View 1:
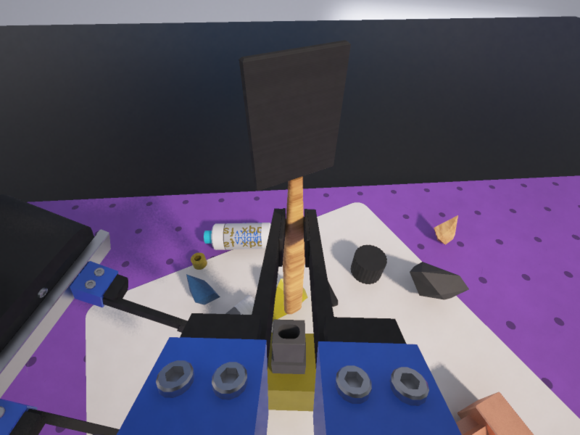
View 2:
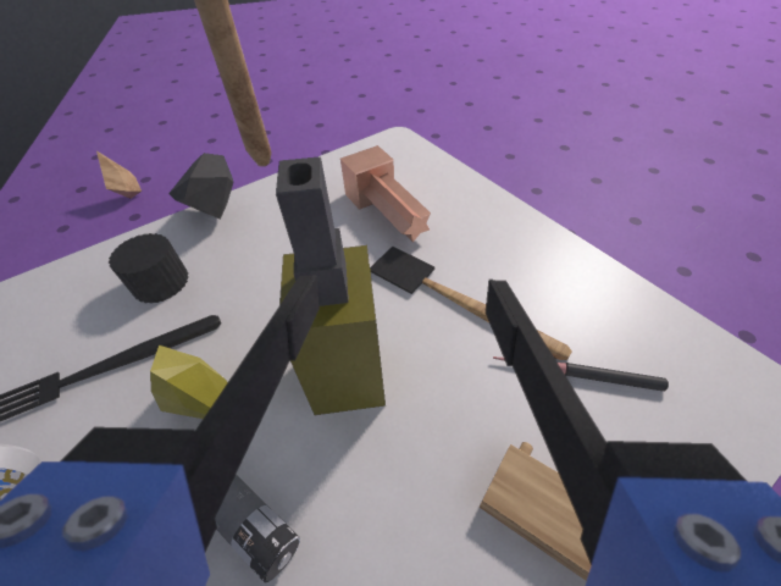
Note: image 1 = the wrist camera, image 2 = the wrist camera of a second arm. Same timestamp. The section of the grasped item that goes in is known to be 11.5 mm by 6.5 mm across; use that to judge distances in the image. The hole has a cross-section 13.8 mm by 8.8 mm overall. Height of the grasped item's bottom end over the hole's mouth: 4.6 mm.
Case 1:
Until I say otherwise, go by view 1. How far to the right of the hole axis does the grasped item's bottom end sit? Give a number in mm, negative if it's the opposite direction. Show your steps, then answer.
Lower end at (292, 310), hole at (288, 331)
Gap along the axis ≈ 4.6 mm
Pushed straight in, it lands at (292, 313)
Its miss has a component of 3.7 px to the right
Scale that way ≈ 1.58 px/mm
Offset = 3.7 / 1.58 = 2.3 mm
Answer: 2.3
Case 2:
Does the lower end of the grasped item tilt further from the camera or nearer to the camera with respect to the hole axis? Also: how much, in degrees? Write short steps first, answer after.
If it were straight, the grasped item would be seen about 24° from end-on
It's seen about 24° from end-on
Its tail end leans 24 - 24 = 0°
Answer: 0°
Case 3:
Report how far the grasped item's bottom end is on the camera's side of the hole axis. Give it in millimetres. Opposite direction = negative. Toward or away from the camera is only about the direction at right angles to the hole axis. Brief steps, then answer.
View 1: lower end at (292, 310), hole at (288, 331)
View 2: lower end at (261, 161), hole at (299, 173)
Let g be the gap along the axis, d the offset away from view 1's camera, and s the offset to the right in view 1
s ≈ 2.4 mm
In view 1 it looks 12.4 mm out along the axis: 0.35 g + 0.94 d - 0.02 s = 12.4
In view 2 it looks 6.0 mm out along the axis: 0.85 g + 0.07 d + 0.52 s = 6.0
Solving: g = 4.6 mm, d = 11.5 mm
Answer: -11.5
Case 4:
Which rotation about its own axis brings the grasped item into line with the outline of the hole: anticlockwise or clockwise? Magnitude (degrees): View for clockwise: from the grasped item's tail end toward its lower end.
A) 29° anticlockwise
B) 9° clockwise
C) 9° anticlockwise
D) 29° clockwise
D
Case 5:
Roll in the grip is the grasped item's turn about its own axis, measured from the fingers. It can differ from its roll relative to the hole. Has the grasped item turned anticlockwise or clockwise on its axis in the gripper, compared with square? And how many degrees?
Anticlockwise, 29°
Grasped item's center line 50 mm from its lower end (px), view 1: (293, 267)
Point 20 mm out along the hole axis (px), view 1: (288, 318)
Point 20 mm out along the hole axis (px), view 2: (285, 117)
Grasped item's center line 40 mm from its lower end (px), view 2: (218, 25)
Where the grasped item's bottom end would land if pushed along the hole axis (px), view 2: (265, 173)
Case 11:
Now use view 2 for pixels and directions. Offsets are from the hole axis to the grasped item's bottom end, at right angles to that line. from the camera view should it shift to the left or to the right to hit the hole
to the right
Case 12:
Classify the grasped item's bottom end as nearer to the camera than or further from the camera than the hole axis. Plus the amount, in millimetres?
Further, 4.4 mm
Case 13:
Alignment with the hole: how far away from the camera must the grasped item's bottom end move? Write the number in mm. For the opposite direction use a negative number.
-4.4
